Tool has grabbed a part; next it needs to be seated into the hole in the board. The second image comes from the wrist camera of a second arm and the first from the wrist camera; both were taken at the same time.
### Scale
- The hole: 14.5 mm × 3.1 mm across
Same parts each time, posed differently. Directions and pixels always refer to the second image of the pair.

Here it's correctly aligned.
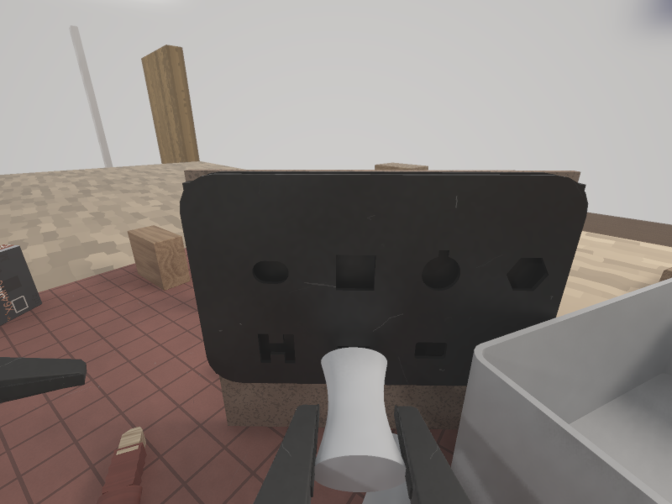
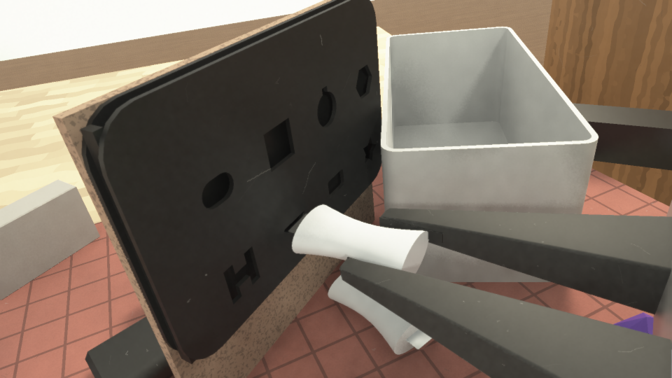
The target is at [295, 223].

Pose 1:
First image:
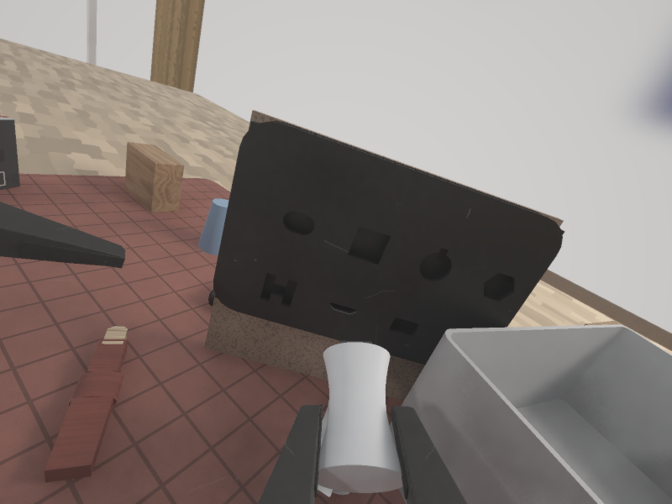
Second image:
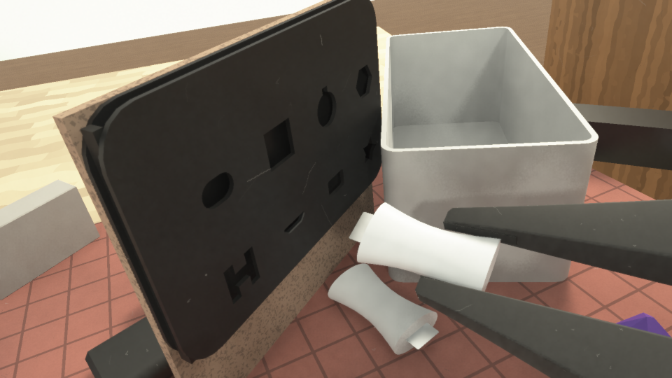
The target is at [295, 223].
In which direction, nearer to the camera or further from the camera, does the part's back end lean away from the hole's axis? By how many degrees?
Further, 4.4 degrees
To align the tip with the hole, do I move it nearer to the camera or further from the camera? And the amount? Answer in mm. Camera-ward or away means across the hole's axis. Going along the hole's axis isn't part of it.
Nearer, 2 mm

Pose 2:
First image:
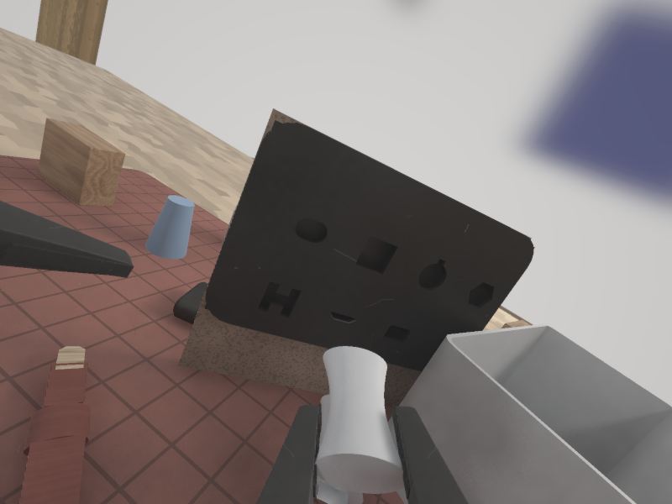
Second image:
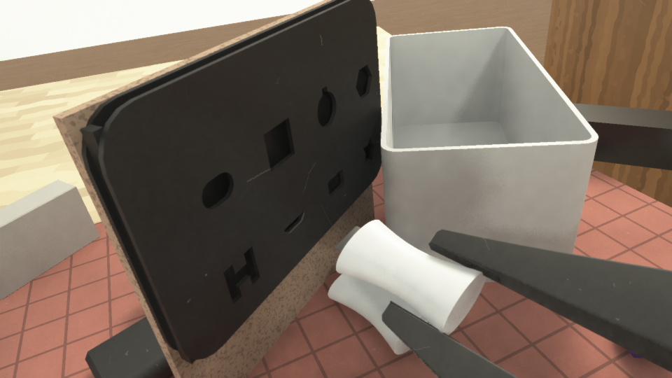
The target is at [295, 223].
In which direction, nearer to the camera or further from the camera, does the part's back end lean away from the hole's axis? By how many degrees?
Nearer, 6.8 degrees
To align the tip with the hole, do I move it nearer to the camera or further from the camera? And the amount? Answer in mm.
0 mm

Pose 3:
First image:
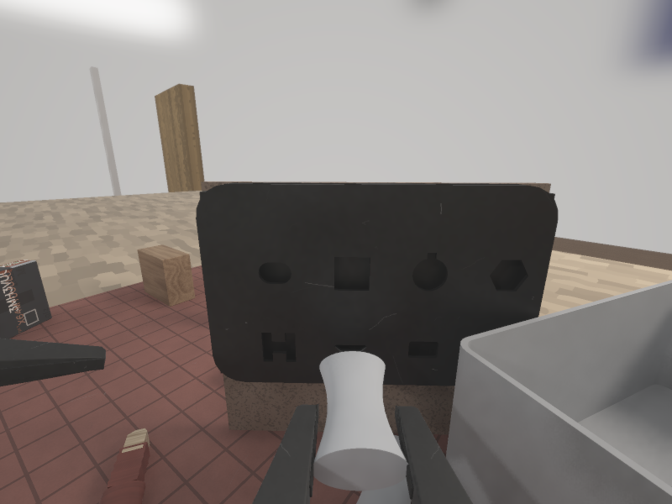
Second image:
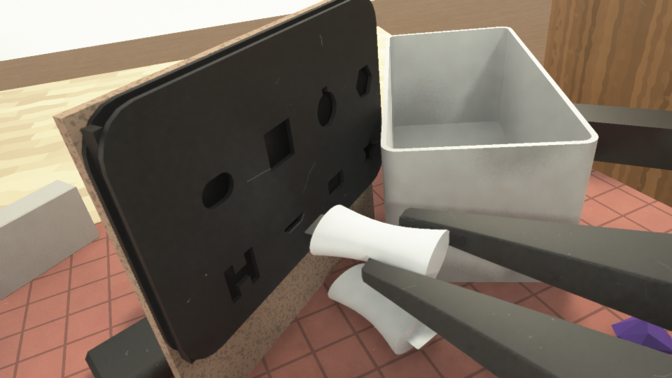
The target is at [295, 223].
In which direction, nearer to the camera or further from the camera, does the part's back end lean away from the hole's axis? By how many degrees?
Further, 1.2 degrees
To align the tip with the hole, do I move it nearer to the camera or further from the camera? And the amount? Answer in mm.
Further, 1 mm

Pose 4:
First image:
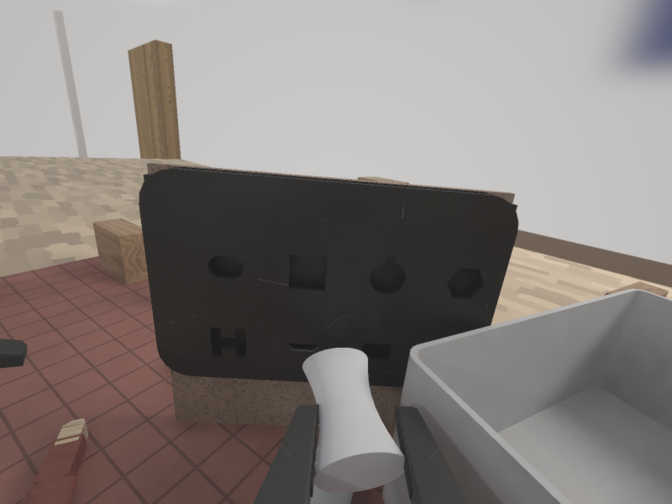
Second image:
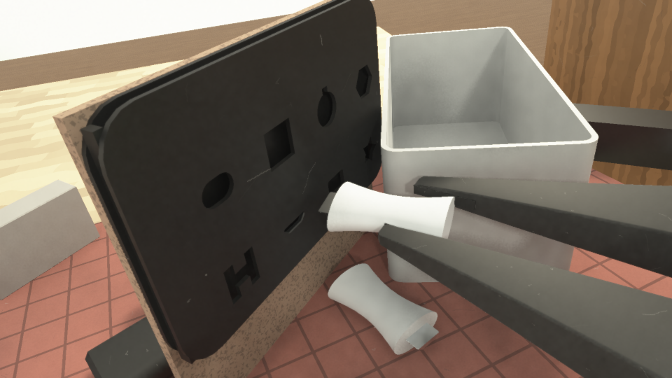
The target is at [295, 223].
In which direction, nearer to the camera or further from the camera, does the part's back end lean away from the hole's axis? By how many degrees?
Further, 6.8 degrees
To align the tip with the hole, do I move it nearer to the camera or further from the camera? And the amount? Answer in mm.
Nearer, 8 mm
